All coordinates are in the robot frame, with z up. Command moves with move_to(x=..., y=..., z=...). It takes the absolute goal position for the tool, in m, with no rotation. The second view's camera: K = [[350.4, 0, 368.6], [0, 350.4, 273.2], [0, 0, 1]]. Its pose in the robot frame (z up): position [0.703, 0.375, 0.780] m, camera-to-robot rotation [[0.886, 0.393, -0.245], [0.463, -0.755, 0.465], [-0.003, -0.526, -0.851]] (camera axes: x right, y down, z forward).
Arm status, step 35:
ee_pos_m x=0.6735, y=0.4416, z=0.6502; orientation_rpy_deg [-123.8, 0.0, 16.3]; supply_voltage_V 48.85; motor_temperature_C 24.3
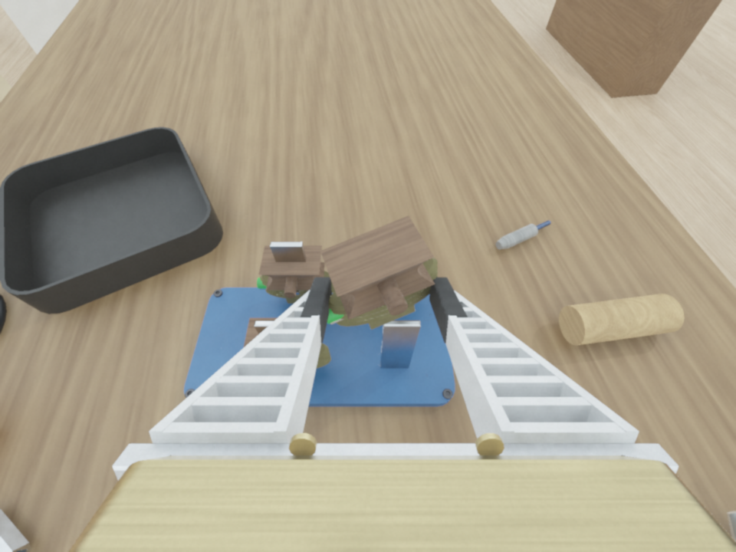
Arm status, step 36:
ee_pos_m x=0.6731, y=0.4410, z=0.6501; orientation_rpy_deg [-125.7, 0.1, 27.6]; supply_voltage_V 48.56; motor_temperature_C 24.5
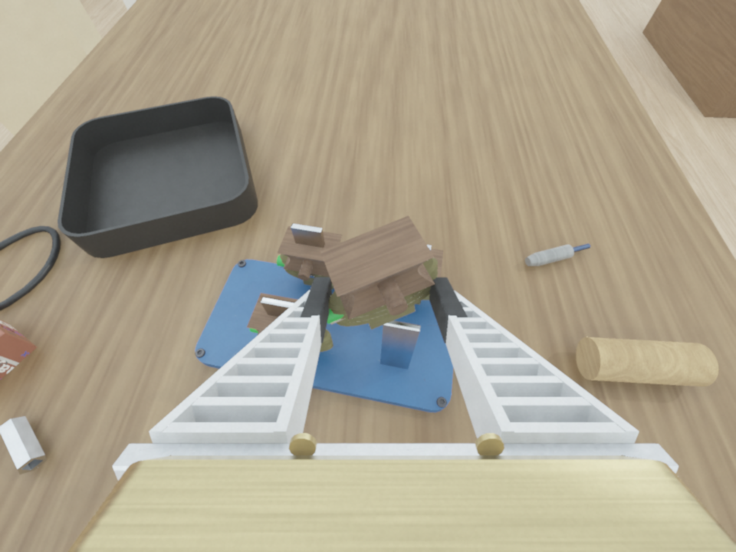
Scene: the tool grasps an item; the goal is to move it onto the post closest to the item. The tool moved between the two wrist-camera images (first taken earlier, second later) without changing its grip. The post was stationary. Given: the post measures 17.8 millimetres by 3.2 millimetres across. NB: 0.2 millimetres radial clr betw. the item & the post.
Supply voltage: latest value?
48.56 V
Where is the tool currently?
x=0.6731, y=0.4410, z=0.6501
